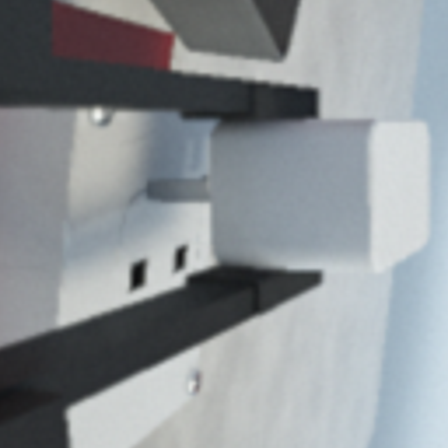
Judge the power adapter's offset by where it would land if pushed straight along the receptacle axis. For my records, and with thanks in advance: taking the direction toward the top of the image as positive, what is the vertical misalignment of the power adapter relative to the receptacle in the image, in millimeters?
+17.1 mm
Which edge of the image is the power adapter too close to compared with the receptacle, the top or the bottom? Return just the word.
top
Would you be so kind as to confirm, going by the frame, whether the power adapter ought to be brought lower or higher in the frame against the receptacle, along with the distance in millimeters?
Lower, 17.1 mm
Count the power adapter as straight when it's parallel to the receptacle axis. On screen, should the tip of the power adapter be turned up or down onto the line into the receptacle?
up
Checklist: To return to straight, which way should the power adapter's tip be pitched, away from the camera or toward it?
The tip should be pitched 9° toward the camera.
